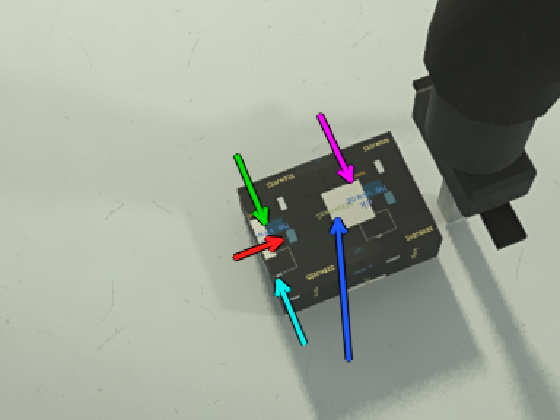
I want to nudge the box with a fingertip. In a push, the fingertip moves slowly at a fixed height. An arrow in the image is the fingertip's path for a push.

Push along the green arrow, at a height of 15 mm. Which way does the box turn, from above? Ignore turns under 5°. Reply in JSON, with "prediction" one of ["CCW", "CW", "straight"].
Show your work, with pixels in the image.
The push goes from (237, 156) to (264, 221).
In the image, it goes mostly down.
The center of mass is at (338, 222).
The push's line passes left of the center of mass.
Pushing down, left of the center of mass, turns it counterclockwise.
Answer: {"prediction": "CCW"}
